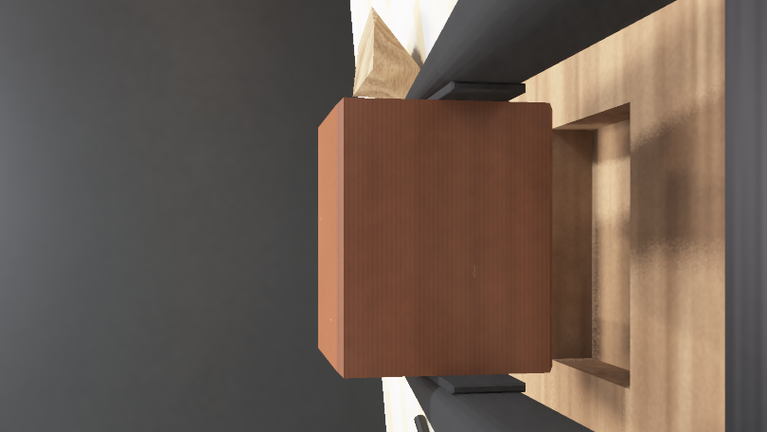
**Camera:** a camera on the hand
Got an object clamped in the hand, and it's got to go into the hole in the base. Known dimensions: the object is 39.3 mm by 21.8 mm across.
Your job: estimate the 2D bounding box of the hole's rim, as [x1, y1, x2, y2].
[550, 101, 630, 389]

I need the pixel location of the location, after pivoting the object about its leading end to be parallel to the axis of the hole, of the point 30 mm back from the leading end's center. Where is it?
(339, 237)

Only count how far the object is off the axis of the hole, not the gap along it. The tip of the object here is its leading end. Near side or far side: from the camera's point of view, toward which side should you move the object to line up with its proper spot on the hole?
Far side

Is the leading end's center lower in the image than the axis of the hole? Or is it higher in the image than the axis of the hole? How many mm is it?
Higher, 1.2 mm

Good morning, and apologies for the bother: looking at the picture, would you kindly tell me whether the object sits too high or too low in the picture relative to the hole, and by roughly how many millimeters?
Too high, by 1.2 mm

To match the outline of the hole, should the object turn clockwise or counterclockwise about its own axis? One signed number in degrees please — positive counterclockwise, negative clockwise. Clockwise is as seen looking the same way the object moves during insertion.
0

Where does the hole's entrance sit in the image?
(585, 244)

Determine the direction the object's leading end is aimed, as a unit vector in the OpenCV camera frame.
[0.99, 0.00, 0.12]

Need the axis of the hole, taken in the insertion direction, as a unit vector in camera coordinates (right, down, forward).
[0.99, 0.00, 0.12]

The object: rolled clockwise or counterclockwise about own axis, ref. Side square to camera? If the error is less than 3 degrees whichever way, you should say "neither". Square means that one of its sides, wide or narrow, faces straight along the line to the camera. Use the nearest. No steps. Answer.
neither

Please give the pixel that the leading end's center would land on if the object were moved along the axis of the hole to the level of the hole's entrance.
(588, 237)

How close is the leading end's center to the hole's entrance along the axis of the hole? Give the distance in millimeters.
11.2 mm

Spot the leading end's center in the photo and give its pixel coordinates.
(522, 237)
